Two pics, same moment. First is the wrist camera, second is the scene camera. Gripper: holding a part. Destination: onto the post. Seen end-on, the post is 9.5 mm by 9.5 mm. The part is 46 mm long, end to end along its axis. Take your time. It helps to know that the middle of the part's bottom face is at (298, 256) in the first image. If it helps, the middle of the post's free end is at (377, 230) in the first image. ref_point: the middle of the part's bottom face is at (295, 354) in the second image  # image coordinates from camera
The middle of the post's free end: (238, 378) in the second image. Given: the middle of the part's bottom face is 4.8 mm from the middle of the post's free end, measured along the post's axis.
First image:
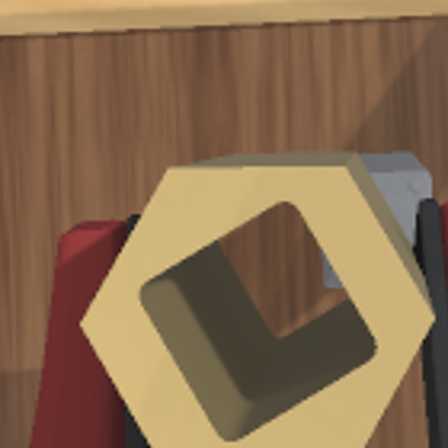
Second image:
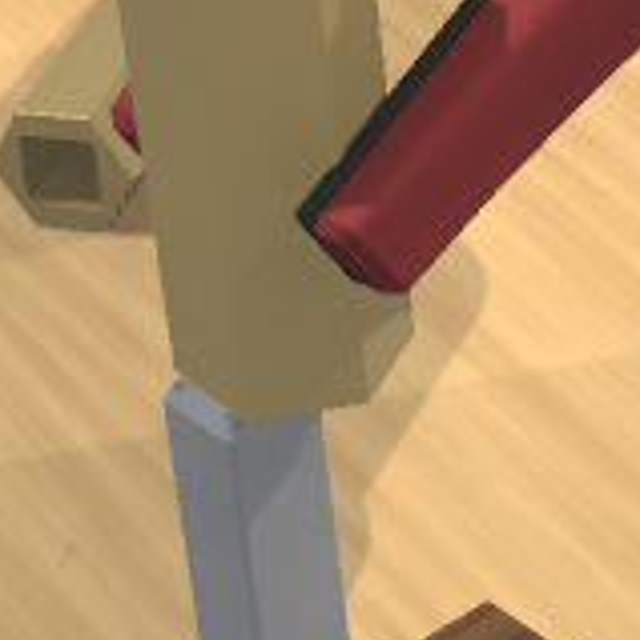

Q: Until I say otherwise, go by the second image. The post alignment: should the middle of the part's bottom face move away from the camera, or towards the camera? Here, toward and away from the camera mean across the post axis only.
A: away
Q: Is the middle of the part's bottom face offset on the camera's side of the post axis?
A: yes
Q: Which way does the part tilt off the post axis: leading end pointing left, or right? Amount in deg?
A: 0°
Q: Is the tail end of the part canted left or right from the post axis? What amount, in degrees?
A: 0°
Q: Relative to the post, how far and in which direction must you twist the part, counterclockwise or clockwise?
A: Twist it 28° clockwise.
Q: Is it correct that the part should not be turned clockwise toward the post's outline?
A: No
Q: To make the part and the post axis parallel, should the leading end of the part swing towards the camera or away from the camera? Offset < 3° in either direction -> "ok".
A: ok
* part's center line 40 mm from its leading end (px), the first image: (264, 310)
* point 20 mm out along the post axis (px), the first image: (378, 250)
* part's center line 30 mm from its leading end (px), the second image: (251, 32)
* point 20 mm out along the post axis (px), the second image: (209, 171)
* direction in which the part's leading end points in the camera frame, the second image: [0.11, 0.84, 0.53]
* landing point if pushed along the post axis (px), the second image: (301, 403)
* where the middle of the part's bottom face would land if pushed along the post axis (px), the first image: (300, 251)
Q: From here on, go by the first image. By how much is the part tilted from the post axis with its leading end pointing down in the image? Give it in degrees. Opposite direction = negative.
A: 0
